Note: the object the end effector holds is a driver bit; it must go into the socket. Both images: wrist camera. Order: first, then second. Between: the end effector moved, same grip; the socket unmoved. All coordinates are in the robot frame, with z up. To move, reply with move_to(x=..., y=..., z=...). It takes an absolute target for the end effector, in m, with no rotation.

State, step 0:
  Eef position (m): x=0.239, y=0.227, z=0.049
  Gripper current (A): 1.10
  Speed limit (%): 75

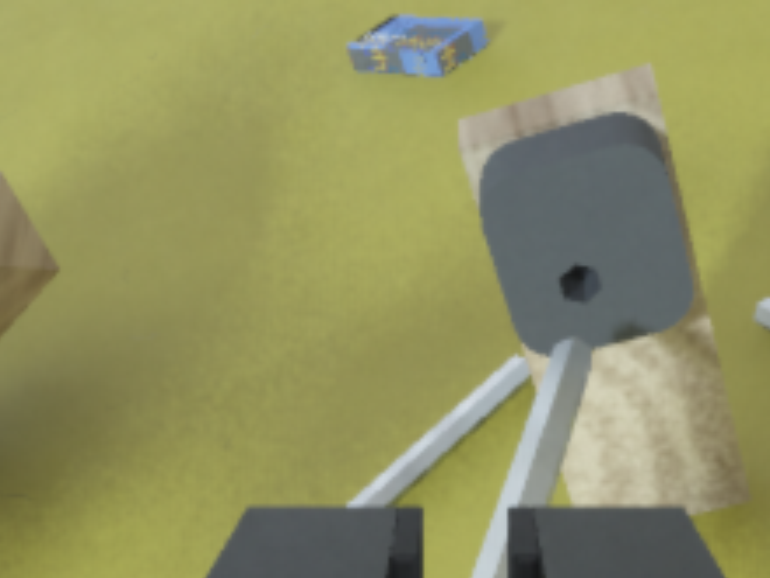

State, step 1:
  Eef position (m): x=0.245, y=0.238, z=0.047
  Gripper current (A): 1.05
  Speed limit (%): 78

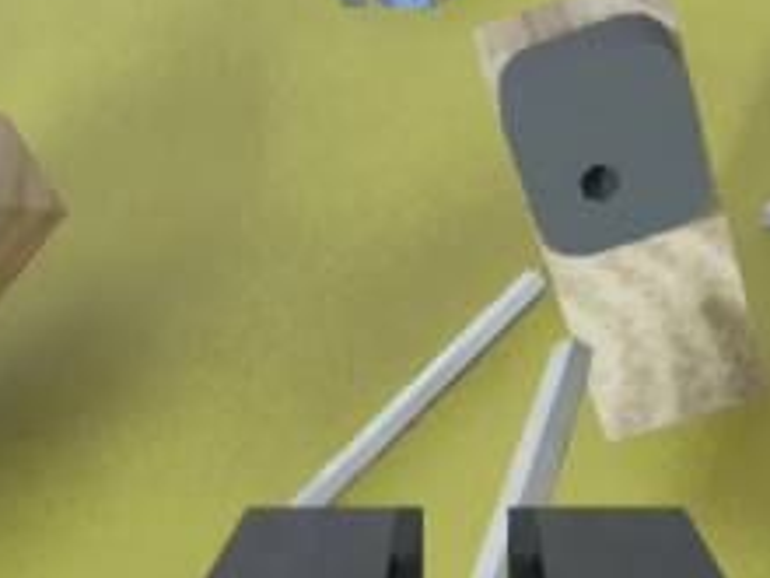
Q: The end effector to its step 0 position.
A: move_to(x=0.239, y=0.227, z=0.049)
